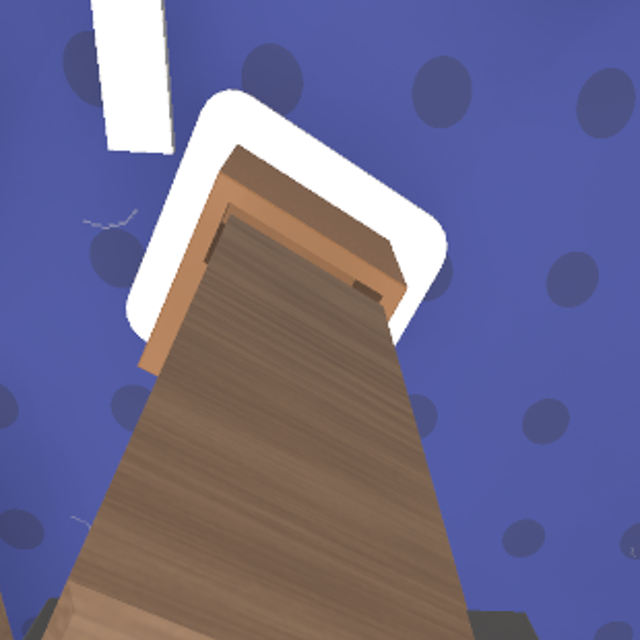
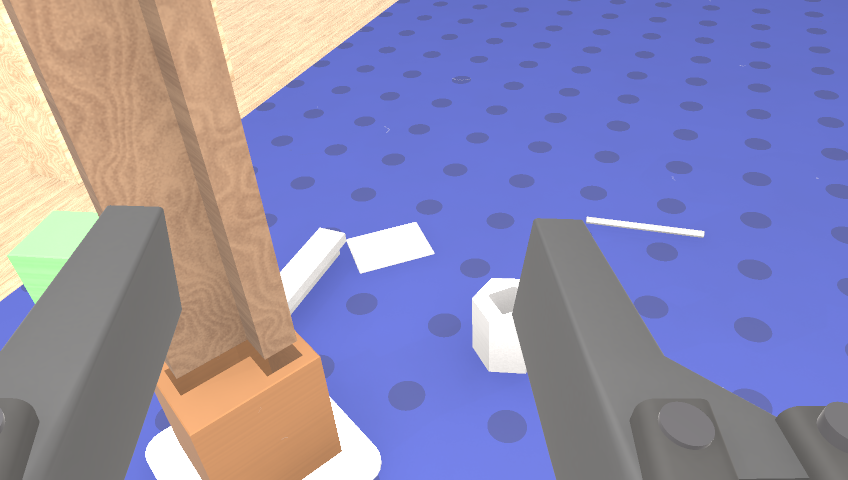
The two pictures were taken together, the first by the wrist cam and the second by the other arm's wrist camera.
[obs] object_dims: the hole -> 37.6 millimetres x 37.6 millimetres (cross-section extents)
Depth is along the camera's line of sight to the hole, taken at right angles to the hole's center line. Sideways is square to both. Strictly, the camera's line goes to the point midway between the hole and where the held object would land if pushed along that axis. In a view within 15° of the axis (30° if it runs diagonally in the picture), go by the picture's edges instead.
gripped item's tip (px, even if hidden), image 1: [271, 336]
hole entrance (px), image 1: [270, 328]
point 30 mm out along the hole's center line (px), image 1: [264, 372]
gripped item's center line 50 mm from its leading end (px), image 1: [261, 422]
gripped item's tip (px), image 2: [222, 341]
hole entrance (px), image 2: [225, 353]
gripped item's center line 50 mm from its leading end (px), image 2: [178, 218]
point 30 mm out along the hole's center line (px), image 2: [201, 286]
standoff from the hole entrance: 6 mm
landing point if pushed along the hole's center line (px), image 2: [226, 353]
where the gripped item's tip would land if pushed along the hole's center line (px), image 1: [272, 328]
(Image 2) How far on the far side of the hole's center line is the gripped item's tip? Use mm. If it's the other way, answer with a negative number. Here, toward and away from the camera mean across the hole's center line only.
0
